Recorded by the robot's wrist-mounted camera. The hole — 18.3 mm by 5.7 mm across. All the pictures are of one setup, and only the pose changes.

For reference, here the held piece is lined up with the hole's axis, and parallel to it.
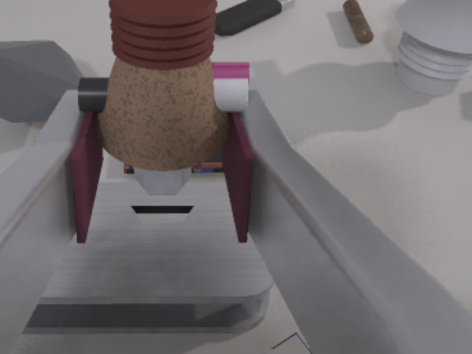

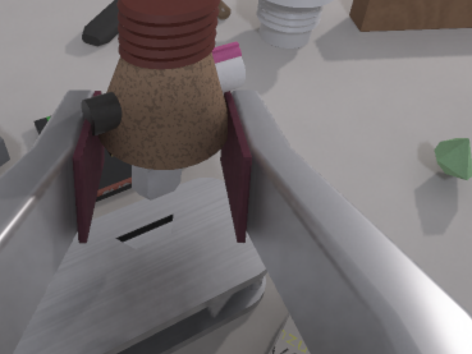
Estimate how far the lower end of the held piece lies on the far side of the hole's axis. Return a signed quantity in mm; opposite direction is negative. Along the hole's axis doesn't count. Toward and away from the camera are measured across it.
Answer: 3.4

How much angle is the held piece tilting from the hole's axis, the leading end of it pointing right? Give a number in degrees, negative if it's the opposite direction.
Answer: -2

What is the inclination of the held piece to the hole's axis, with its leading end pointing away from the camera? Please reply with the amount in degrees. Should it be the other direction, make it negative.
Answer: -1

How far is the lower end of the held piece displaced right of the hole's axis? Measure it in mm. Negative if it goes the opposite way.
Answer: 3.2
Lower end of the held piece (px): (160, 191)
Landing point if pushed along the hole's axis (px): (160, 223)

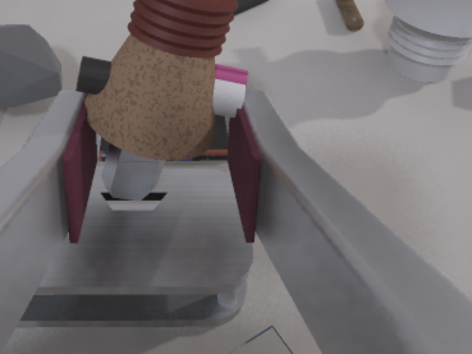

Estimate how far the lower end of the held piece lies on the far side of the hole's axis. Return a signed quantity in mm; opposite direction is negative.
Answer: -0.1

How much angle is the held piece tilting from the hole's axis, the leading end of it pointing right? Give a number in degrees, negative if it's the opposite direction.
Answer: -16

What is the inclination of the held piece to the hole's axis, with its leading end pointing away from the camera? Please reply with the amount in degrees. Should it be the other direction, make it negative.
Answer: -7

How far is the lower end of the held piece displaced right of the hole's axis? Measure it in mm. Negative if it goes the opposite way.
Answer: -1.7
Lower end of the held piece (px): (126, 195)
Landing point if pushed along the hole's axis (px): (126, 202)
